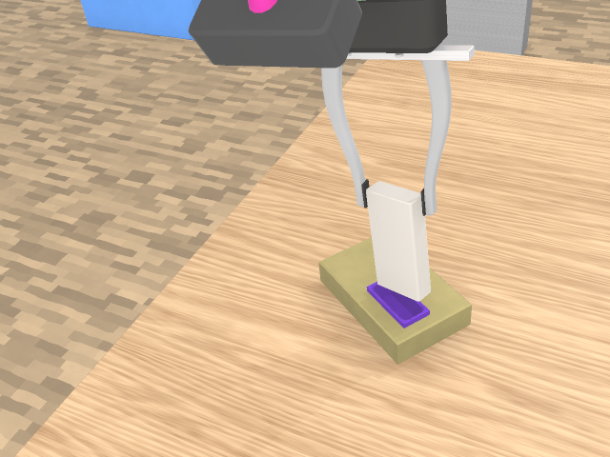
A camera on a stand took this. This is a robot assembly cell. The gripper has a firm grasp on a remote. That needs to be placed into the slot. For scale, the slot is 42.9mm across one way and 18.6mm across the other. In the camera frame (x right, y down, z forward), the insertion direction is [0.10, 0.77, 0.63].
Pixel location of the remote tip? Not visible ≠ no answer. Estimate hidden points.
(403, 287)

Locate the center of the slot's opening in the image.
(397, 297)

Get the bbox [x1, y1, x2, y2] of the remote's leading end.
[377, 274, 430, 301]

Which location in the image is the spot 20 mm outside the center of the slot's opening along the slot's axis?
(397, 278)

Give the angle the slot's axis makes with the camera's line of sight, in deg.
44

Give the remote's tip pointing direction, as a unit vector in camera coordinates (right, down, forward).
[0.16, 0.84, 0.52]

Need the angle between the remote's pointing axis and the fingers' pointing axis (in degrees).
0

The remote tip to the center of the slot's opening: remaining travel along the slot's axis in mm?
12 mm

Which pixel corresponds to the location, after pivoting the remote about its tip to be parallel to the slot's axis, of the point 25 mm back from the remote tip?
(403, 263)

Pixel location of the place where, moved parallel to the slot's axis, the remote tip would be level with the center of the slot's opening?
(403, 299)

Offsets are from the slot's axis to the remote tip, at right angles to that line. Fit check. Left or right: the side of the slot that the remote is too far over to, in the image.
Right

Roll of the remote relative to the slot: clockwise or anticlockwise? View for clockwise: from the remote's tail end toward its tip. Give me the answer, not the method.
Anticlockwise

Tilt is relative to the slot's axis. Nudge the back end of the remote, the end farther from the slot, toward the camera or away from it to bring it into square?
Toward the camera

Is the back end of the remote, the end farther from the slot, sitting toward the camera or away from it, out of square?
Away from it

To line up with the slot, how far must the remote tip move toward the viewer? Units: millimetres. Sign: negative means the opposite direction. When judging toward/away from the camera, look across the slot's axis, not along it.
-1

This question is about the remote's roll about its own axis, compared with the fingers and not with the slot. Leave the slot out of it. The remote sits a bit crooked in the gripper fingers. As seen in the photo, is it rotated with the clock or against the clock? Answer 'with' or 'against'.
with

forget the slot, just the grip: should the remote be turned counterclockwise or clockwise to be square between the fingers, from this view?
counterclockwise

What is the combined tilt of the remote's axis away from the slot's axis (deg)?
9
